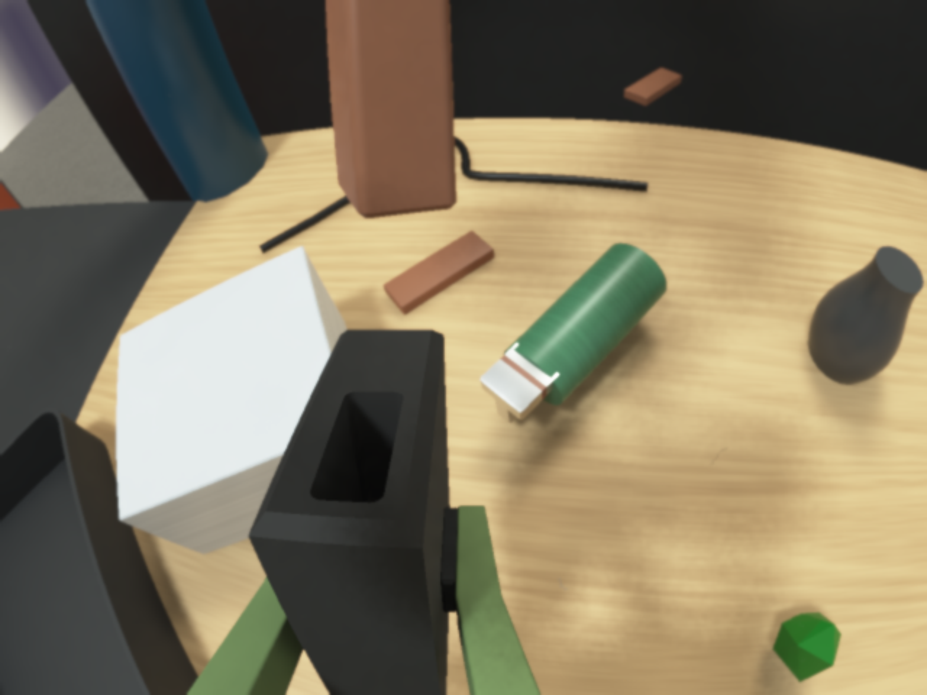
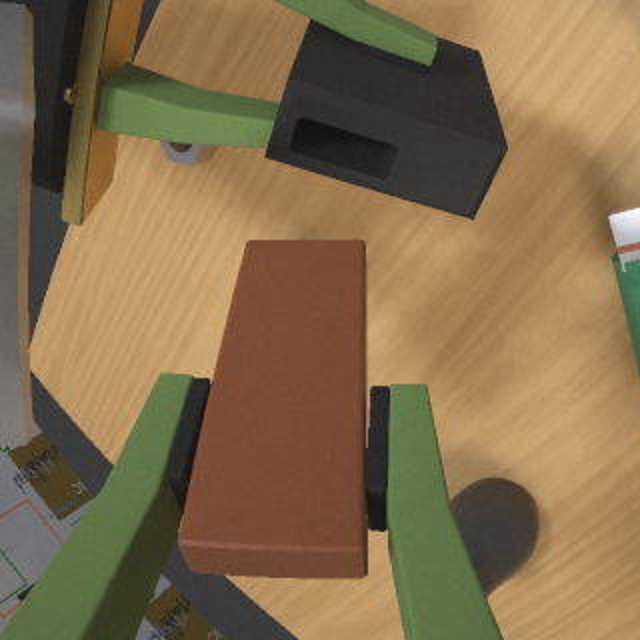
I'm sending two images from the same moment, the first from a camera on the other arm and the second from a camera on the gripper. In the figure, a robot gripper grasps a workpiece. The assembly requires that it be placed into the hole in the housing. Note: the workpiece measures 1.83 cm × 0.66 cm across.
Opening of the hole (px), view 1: (361, 439)
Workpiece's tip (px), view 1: (387, 195)
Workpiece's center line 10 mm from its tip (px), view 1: (379, 72)
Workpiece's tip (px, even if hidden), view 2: (306, 256)
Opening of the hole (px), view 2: (343, 148)
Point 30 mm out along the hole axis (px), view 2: (329, 247)
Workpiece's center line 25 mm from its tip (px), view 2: (292, 373)
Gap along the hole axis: 27 mm
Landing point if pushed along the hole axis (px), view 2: (322, 169)
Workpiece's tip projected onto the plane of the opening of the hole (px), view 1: (406, 454)
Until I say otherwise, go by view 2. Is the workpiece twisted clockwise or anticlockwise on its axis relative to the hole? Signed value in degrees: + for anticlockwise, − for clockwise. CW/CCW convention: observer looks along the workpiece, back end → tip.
19
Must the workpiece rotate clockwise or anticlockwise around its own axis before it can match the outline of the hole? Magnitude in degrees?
19 degrees clockwise
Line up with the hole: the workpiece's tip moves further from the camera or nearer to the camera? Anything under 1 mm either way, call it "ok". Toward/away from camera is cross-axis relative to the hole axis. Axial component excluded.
Nearer
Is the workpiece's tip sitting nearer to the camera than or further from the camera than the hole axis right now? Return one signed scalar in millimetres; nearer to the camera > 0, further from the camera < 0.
-5
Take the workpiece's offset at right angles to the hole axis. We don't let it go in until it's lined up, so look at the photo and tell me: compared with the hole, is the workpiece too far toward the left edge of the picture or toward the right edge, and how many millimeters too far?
Toward the left edge, 3 mm
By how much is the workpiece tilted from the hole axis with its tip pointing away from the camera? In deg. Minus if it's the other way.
2
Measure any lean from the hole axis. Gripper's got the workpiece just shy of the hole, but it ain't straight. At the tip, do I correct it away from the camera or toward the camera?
Toward
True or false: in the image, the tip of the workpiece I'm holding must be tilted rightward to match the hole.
True
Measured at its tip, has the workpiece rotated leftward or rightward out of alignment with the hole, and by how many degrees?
Leftward, 2°
